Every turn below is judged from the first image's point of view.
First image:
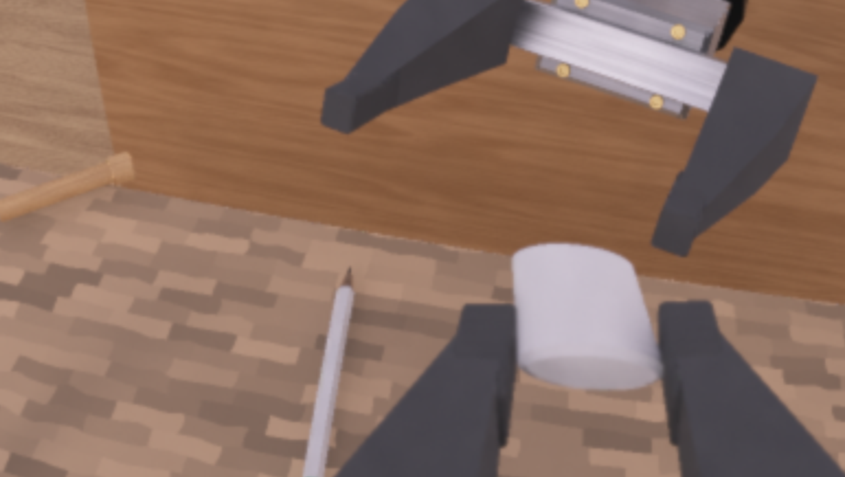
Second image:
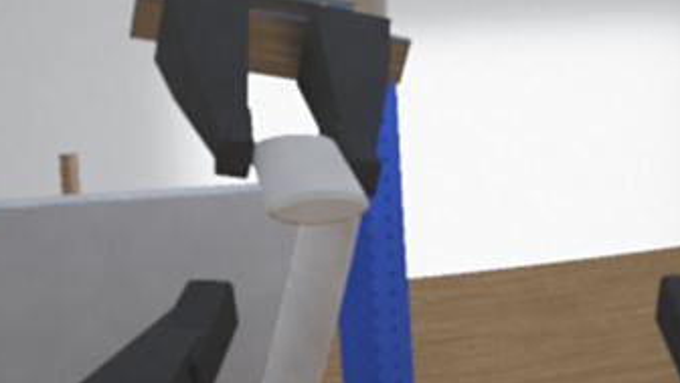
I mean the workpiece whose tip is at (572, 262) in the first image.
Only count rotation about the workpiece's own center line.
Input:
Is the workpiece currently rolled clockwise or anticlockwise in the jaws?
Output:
clockwise
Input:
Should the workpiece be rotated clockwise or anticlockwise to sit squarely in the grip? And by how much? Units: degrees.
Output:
anticlockwise, 10°
